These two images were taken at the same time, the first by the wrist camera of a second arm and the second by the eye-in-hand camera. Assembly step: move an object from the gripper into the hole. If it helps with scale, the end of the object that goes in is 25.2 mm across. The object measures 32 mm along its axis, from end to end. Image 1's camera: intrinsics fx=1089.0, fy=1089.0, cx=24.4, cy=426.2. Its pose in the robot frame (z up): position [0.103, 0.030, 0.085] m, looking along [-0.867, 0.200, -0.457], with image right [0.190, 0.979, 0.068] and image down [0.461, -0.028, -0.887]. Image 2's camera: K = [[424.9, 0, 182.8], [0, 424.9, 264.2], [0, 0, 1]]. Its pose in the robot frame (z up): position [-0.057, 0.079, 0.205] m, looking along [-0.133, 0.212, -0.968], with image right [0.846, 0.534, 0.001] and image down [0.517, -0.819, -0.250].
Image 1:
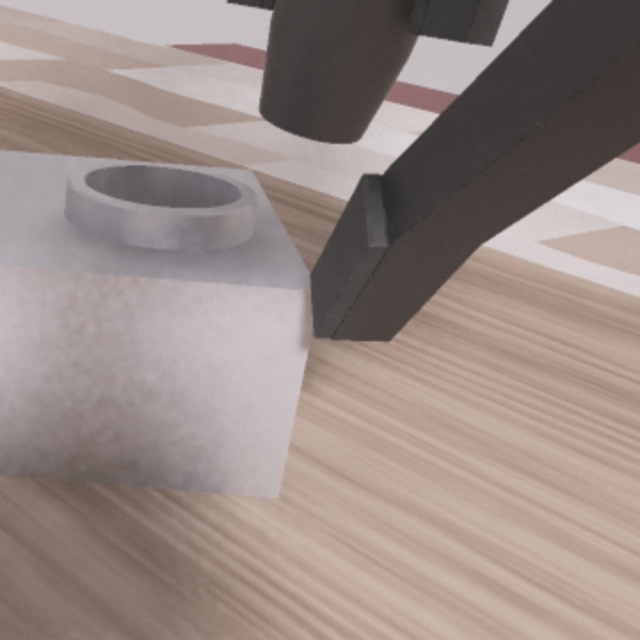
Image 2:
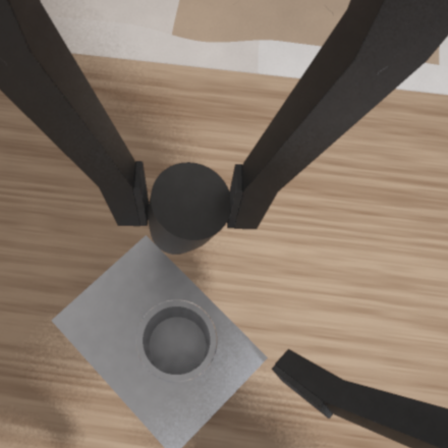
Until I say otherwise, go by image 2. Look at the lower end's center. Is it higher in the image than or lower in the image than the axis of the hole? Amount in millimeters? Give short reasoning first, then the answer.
Lower end at (174, 230), hole at (176, 339)
Gap along the axis ≈ 6.3 mm
Pushed straight in, it lands at (175, 235)
Its miss has a component of 104.4 px toward the top of the picture
Scale that way ≈ 2.48 px/mm
Offset = 104.4 / 2.48 = 42.1 mm
Final answer: 42.1 mm higher
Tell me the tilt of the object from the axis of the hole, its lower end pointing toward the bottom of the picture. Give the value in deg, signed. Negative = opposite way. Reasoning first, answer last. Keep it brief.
Lower end at (174, 230)
30 mm back along its center line: (190, 202)
If it were straight, that would be at (173, 200)
The difference has a component of 1.8 px toward the bottom of the picture
At about 2.86 px/mm, that's 1.8 / 2.86 = 0.6 mm
Its top leans asin(0.6 / 30) = 1° that way, so its lower end points toward the top of the picture
Final answer: -1
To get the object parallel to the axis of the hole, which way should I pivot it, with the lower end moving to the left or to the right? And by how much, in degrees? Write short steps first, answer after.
Lower end at (174, 230)
30 mm back along its center line: (190, 202)
If it were straight, that would be at (173, 200)
The difference has a component of 17.6 px to the right
At about 3.08 px/mm, that's 17.6 / 3.08 = 5.7 mm
Its top leans asin(5.7 / 30) = 11° that way, so its lower end points to the left
Final answer: 11° right
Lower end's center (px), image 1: (310, 122)
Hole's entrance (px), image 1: (162, 185)
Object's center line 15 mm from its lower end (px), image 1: (338, 41)
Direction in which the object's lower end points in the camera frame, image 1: [-0.18, 0.79, 0.58]
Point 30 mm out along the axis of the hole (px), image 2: (175, 332)
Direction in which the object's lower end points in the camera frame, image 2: [-0.19, 0.23, 0.96]
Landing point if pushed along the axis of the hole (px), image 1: (303, 155)
